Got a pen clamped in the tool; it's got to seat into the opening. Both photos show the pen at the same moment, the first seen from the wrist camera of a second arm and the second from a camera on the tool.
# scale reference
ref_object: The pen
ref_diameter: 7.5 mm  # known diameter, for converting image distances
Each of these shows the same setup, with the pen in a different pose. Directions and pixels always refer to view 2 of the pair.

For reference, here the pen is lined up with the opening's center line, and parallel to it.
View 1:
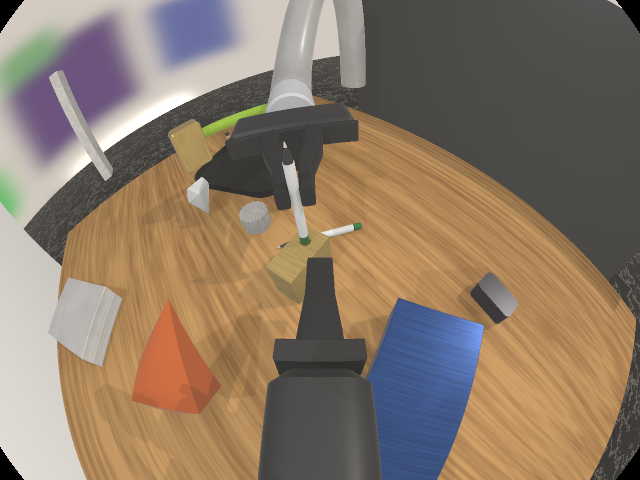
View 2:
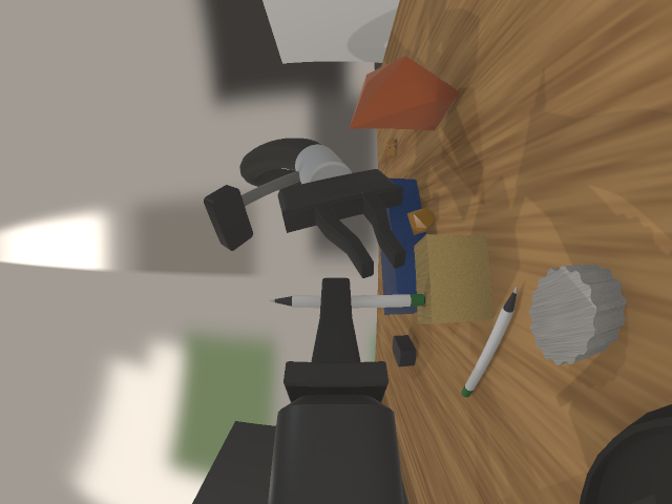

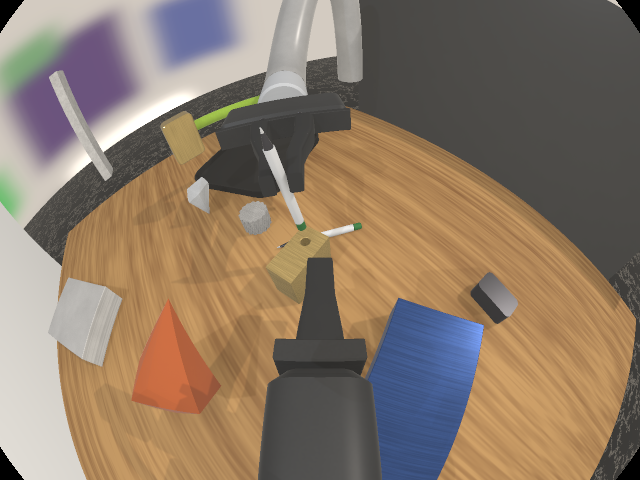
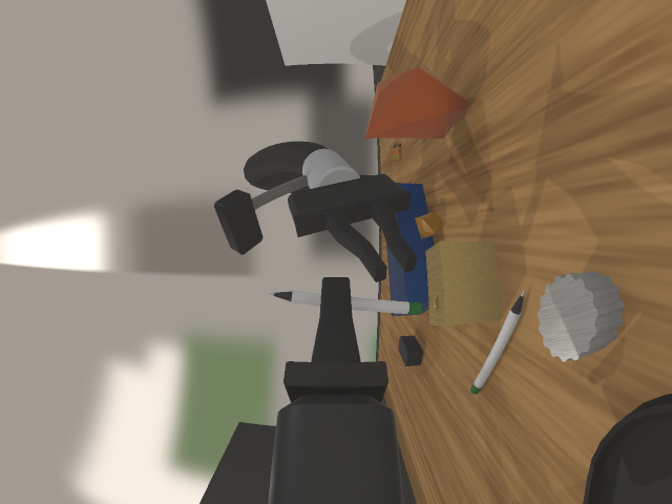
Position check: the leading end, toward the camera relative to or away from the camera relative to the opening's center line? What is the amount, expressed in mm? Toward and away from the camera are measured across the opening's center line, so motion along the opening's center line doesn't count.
4 mm toward

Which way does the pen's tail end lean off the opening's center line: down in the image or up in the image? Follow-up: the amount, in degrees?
6 deg up

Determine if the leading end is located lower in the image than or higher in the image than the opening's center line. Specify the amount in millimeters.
3 mm lower

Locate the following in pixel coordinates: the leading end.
[421, 308]

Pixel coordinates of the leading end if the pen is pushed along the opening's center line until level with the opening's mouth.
[438, 307]

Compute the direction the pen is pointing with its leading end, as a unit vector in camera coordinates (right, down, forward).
[0.99, 0.12, 0.04]

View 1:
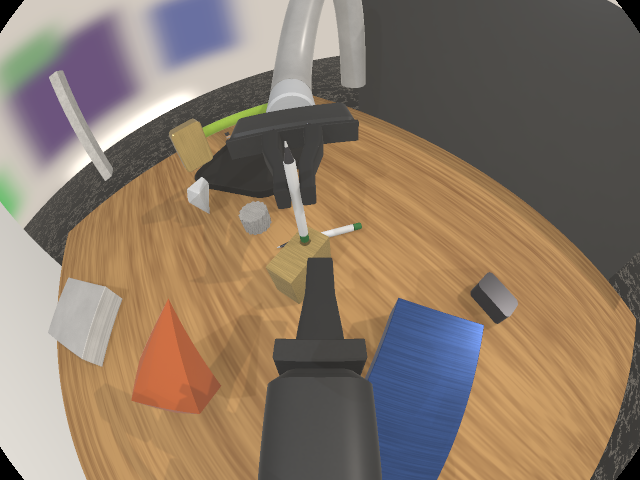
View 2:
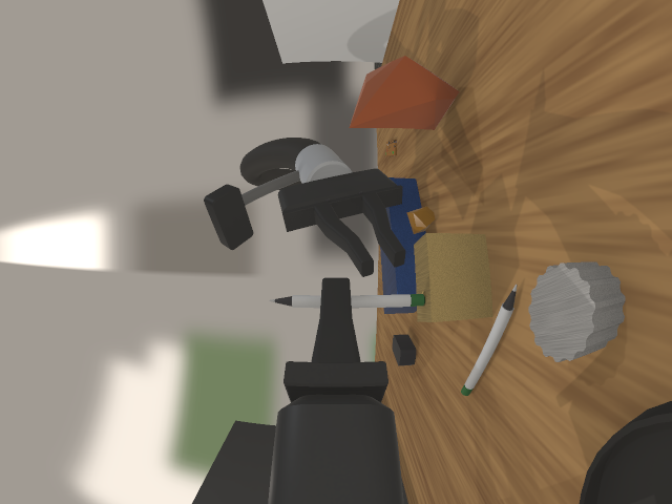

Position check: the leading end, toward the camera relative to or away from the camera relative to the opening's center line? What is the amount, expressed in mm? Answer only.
1 mm toward

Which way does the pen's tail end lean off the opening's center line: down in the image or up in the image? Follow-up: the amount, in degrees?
0 deg

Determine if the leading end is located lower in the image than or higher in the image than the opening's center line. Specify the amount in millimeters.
1 mm lower

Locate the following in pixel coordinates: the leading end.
[424, 299]

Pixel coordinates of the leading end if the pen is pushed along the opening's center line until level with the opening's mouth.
[424, 299]

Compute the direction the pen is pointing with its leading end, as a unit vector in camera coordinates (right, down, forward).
[1.00, 0.00, -0.01]

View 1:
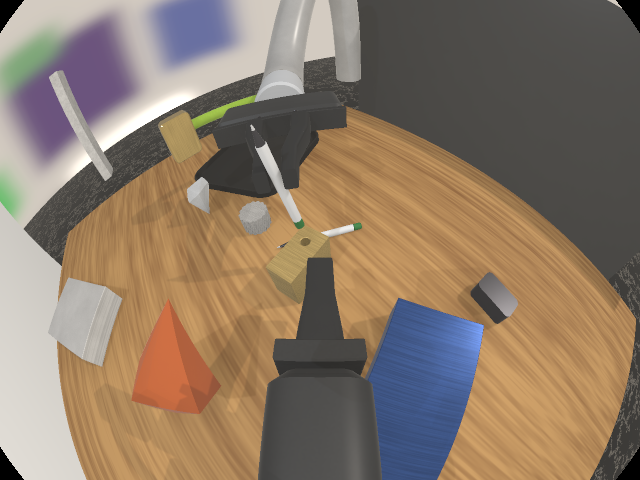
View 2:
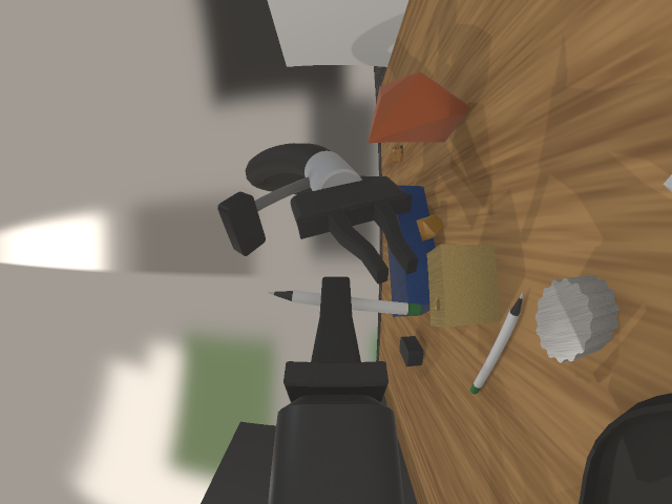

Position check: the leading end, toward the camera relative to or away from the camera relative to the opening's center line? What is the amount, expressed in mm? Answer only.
5 mm toward

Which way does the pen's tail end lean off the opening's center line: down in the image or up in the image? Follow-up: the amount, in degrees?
7 deg up

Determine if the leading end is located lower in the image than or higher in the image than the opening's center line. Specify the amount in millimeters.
3 mm lower

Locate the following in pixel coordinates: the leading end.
[419, 309]

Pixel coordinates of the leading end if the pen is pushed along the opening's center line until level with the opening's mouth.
[440, 308]

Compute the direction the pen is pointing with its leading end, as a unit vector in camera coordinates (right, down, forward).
[0.99, 0.14, 0.09]

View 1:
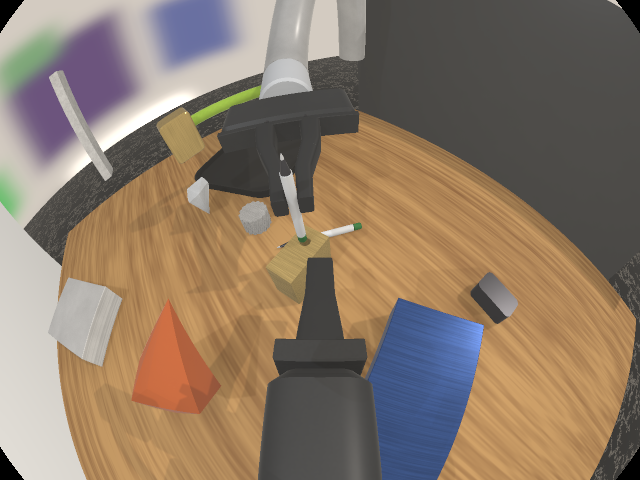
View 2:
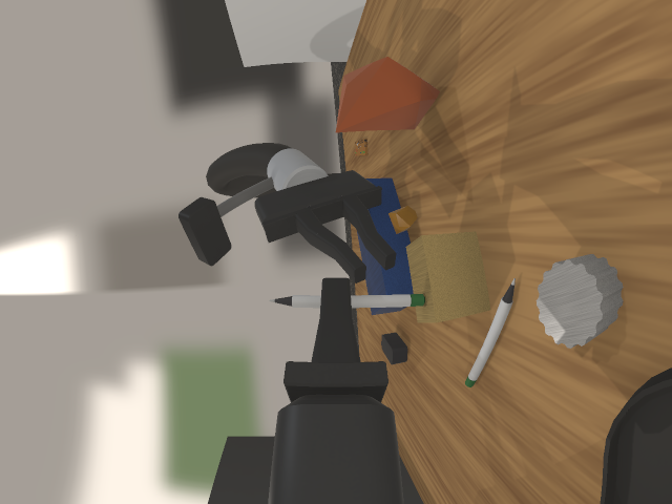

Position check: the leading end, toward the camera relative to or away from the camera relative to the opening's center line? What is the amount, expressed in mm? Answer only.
3 mm toward

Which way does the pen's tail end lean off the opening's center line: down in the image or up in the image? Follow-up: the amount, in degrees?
7 deg up

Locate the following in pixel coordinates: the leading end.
[423, 299]

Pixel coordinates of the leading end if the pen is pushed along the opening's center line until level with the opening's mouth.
[425, 299]

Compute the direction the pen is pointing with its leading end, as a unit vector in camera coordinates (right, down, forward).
[1.00, 0.00, 0.00]
